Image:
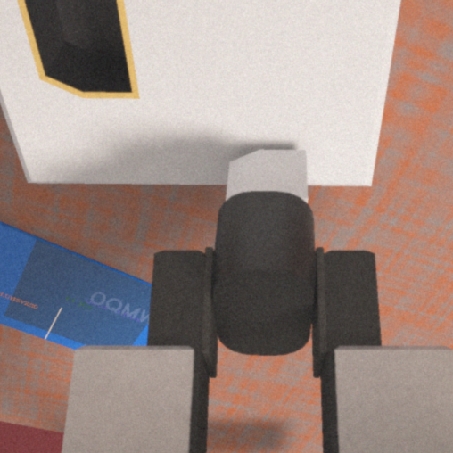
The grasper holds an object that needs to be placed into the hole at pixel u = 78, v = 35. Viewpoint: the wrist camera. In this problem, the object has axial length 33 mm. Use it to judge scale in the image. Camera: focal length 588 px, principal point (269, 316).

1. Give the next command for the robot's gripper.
Swing the object's tail end 4° nearer to the camera, pivoting on its tip. Shift the object 39.2 mm to the left and 19.4 mm nearer to the camera. Then guide it straight in.
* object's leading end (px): (267, 189)
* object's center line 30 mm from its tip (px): (263, 301)
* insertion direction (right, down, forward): [0.01, -0.73, 0.68]
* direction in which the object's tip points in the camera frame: [0.02, -0.78, 0.63]
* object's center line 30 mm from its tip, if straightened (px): (266, 294)
